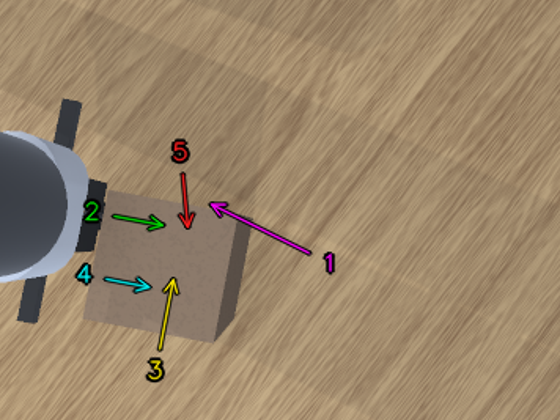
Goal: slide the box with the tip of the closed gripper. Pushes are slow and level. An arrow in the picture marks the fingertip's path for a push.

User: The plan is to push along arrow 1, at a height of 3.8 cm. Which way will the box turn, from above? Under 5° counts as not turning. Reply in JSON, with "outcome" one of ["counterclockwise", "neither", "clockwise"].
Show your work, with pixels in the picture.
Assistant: The push goes from (309, 253) to (211, 204).
In the picture, it goes mostly left.
The center of mass is at (179, 262).
The push's line passes above the center of mass.
Pushing left, above the center of mass, turns it counterclockwise.
Answer: {"outcome": "counterclockwise"}
